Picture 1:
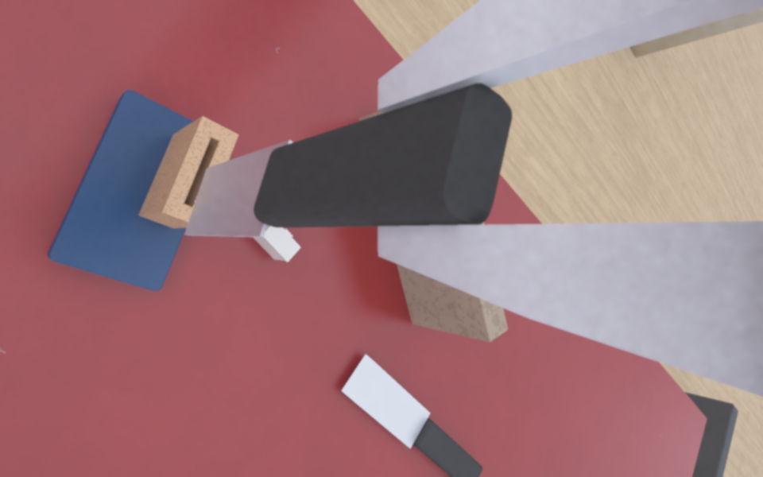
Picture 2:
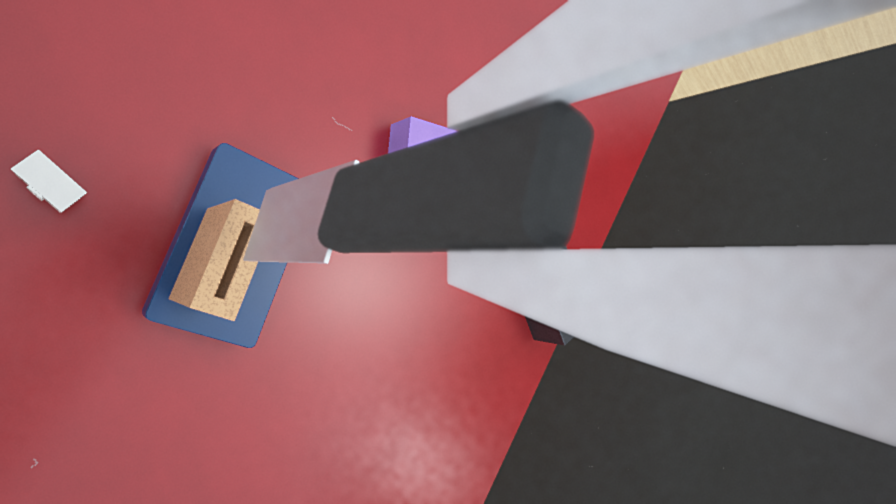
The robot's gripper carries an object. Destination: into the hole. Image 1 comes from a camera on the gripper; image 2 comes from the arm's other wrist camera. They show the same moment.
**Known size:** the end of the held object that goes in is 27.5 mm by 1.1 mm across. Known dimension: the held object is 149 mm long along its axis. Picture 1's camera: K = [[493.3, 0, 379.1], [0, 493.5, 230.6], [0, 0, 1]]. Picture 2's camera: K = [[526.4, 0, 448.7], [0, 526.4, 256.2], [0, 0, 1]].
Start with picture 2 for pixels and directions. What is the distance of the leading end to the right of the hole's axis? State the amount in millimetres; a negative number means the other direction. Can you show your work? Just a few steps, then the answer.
Leading end at [255, 225], hole at [234, 260]
Gap along the axis ≈ 8.9 mm
Pushed straight in, it lands at [248, 226]
Its miss has a component of 13.7 px right
Scale that way ≈ 2.76 px/mm
Offset = 13.7 / 2.76 = 5.0 mm
=> 5.0

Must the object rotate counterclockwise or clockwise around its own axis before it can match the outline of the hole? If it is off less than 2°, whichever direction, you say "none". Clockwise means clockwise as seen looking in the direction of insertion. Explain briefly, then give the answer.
Across its leading end, its midline runs from [243, 260] to [266, 191]
Matched to the hole, that would run from [241, 259] to [268, 191]
So it's rolled about 3° counterclockwise
=> Clockwise

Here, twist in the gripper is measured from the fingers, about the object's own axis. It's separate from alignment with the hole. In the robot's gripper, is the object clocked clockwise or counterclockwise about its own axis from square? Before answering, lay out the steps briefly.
Across its leading end, its midline runs from [243, 260] to [266, 191]
Square in the fingers, that would run from [255, 262] to [255, 188]
So it's rolled about 18° clockwise
=> Clockwise

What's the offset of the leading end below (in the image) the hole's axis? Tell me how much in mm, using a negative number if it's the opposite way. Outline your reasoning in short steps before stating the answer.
Leading end at [255, 225], hole at [234, 260]
Gap along the axis ≈ 8.9 mm
Pushed straight in, it lands at [248, 226]
Its miss has a component of 34.0 px toward the top of the picture
Scale that way ≈ 2.65 px/mm
Offset = 34.0 / 2.65 = 12.8 mm
=> -12.8

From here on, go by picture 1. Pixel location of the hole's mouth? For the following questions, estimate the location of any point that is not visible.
[202, 171]

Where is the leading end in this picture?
[196, 201]

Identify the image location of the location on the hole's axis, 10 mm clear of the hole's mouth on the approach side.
[209, 169]

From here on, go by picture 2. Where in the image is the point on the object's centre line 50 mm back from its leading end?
[305, 216]

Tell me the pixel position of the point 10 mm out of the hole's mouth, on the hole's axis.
[242, 260]

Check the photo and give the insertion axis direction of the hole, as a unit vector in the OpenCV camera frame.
[-0.59, 0.00, 0.81]

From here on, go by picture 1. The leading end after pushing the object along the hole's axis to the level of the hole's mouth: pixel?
[189, 202]

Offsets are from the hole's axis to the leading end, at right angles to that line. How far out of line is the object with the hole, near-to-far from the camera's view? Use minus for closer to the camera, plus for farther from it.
-8.5 mm

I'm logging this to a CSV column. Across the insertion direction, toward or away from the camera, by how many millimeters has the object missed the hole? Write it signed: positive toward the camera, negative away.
8.5
